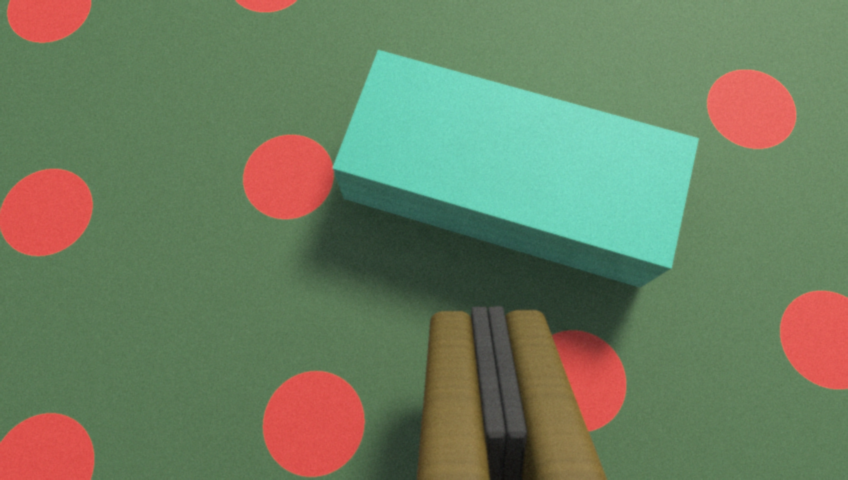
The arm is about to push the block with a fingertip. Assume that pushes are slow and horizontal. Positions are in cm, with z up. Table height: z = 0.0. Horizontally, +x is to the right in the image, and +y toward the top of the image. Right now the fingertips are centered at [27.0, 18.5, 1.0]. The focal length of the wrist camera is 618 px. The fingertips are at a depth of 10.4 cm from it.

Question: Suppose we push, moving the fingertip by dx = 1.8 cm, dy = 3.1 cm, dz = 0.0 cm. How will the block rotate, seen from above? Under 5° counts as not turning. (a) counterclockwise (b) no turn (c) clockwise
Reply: a

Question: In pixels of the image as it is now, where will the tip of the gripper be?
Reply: [581, 174]

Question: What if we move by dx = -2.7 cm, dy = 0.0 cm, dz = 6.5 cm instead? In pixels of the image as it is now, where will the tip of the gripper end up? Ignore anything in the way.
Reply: [174, 229]
